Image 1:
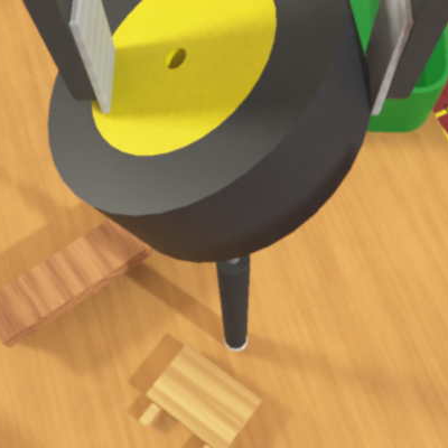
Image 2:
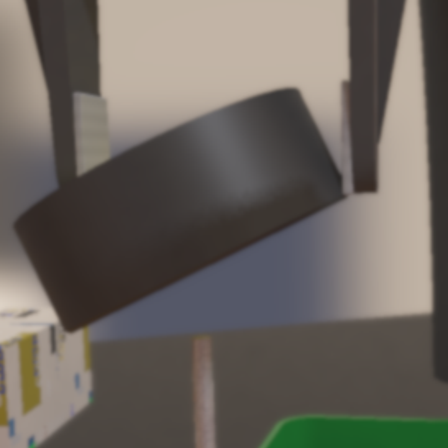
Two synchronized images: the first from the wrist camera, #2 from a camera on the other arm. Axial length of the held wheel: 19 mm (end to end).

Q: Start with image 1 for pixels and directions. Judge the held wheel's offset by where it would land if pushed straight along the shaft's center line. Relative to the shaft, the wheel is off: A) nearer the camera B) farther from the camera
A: B
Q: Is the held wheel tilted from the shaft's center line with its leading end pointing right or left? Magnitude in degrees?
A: 25° right
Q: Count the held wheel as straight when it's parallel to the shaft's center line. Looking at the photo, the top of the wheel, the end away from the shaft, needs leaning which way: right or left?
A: right
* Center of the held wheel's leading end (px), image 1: (231, 133)
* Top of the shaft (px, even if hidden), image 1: (230, 199)
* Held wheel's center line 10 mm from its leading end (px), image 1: (205, 98)
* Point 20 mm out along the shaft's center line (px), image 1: (228, 135)
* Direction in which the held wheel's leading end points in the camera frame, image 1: [0.43, 0.24, 0.87]
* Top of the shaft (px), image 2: (201, 337)
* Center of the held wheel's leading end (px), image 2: (210, 265)
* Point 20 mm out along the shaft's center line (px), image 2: (196, 212)
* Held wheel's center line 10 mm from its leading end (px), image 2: (184, 211)
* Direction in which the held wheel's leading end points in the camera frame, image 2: [0.44, 0.90, 0.02]
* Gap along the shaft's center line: 11 mm
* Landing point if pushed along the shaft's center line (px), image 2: (213, 328)
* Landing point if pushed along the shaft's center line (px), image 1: (232, 167)
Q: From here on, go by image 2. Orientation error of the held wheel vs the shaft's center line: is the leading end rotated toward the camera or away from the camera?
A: Toward
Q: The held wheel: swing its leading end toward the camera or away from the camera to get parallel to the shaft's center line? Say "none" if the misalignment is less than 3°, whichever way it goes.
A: Away
